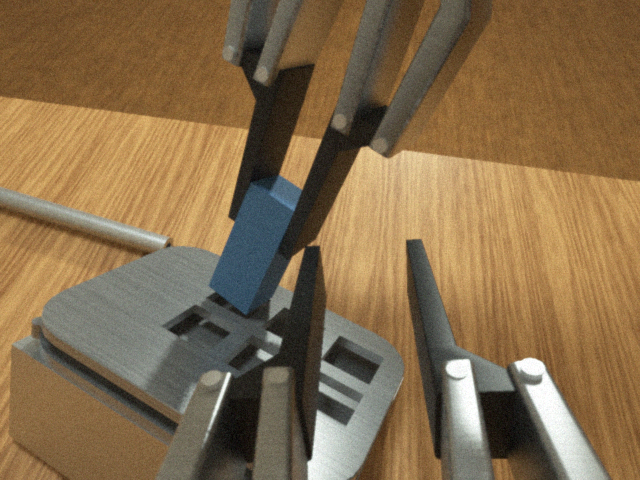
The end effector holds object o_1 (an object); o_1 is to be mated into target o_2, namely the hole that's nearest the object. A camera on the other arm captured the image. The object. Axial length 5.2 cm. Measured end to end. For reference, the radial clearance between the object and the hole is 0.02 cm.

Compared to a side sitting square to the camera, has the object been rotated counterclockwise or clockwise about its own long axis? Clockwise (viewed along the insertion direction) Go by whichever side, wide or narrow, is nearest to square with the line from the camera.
clockwise
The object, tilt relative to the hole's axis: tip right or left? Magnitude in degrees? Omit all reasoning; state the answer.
left, 8 degrees
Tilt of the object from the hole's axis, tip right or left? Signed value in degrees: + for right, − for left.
-8
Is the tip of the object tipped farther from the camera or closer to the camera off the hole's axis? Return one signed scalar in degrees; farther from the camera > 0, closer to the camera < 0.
4
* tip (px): (241, 291)
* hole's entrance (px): (239, 299)
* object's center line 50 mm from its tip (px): (284, 197)
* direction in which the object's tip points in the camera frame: [-0.41, 0.80, 0.44]
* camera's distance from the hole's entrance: 21.7 cm
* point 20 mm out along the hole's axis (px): (249, 260)
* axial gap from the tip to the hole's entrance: 4 mm
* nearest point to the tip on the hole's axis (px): (241, 291)
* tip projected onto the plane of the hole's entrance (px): (239, 299)
